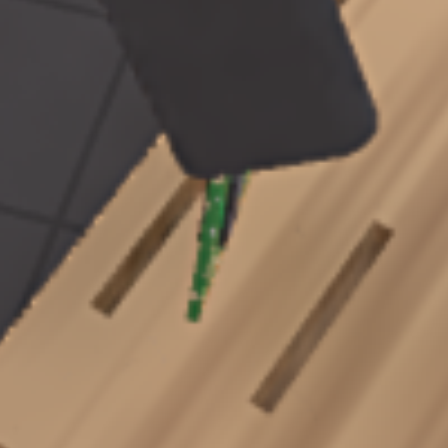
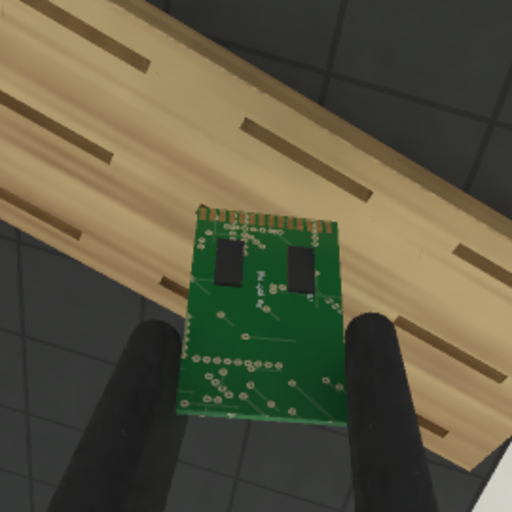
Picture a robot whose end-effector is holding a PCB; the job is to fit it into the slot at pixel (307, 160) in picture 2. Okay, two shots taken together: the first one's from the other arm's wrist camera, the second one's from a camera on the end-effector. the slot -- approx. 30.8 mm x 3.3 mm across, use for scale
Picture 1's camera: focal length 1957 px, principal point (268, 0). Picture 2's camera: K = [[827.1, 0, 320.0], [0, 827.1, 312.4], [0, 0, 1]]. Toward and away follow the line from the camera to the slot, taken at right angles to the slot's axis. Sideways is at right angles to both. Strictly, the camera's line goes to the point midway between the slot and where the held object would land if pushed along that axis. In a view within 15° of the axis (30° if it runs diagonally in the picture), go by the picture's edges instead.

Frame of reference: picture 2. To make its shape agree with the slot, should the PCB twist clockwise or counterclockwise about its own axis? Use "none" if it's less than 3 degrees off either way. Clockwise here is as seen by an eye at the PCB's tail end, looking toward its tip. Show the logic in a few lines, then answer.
Across its tip, its midline runs from (198, 209) to (336, 224)
Matched to the slot, that would run from (202, 193) to (330, 239)
So it's rolled about 18° counterclockwise
Answer: Clockwise
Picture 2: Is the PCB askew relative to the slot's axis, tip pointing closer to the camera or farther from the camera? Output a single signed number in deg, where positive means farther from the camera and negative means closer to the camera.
-2
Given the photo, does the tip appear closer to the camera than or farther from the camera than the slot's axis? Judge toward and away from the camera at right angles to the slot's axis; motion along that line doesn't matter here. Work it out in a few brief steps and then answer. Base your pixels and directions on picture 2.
Picture 2: tip at (268, 216), slot at (307, 160)
Picture 1: tip at (223, 237), slot at (165, 223)
Let g be the gap along the axis, d the offset away from picture 2's camera, and s the offset to the right in picture 2
s ≈ -2.3 mm
In picture 2 it looks 13.8 mm out along the axis: 0.53 g + 0.85 d + 0.01 s = 13.8
In picture 1 it looks -3.0 mm out along the axis: 0.47 g - 0.54 d + 0.7 s = -3.0
Solving: g = 9.2 mm, d = 10.5 mm
Answer: Farther
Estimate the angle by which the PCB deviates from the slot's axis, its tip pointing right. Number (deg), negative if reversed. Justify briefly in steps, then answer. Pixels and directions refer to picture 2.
Tip at (268, 216)
50 mm back along its center line: (263, 414)
If it were straight, that would be at (188, 381)
The difference has a component of 82.1 px right
At about 6.04 px/mm, that's 82.1 / 6.04 = 13.6 mm
Its tail end leans asin(13.6 / 50) = 16° that way, so its tip points left
Answer: -16
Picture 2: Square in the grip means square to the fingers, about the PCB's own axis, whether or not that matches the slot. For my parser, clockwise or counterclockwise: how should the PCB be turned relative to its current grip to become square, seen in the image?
counterclockwise
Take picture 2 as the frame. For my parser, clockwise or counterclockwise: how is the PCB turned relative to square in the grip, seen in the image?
clockwise
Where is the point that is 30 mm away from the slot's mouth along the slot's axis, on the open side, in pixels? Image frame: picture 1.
(148, 108)
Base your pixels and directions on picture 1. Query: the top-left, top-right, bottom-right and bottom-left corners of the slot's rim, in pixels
(218, 133), (238, 144), (109, 317), (88, 305)
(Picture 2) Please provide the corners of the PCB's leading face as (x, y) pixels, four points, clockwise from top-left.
(198, 206), (337, 221), (336, 227), (197, 212)
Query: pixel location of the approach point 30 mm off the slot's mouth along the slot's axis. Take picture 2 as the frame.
(269, 241)
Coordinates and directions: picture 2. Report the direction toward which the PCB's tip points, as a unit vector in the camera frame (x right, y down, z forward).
[-0.02, -0.74, 0.67]
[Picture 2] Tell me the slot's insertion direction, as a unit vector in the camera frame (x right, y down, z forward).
[0.21, -0.62, 0.75]
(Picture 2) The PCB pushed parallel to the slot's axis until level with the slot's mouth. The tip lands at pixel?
(279, 194)
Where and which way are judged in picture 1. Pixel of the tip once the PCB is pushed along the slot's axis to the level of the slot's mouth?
(226, 269)
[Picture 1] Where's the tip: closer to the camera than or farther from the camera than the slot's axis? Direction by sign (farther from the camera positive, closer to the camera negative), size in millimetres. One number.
-8.1
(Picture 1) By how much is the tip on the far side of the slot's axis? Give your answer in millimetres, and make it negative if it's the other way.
-8.1
